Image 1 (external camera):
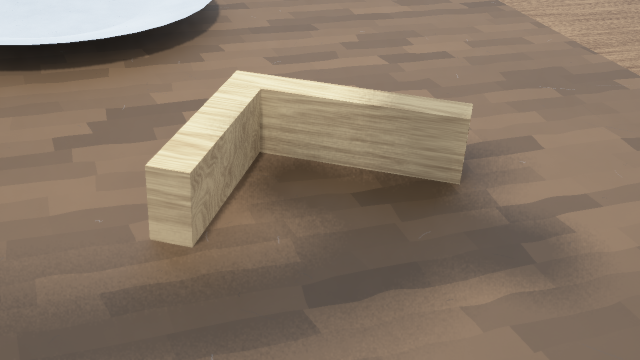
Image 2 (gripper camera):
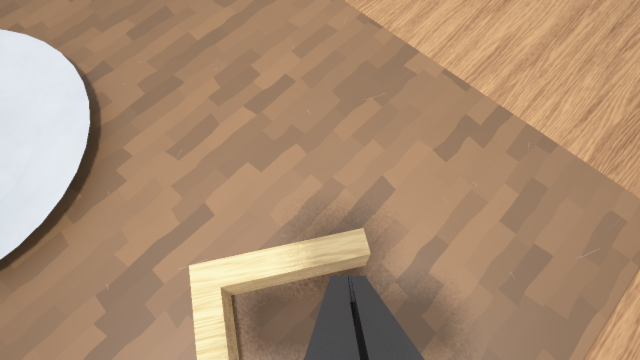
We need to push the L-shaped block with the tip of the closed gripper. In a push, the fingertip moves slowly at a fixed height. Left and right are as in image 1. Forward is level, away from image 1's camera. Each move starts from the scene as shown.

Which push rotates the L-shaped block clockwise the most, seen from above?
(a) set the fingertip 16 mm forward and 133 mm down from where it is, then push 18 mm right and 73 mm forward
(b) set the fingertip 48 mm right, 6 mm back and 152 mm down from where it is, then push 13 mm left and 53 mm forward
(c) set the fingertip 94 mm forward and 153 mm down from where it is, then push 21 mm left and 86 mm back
(c)
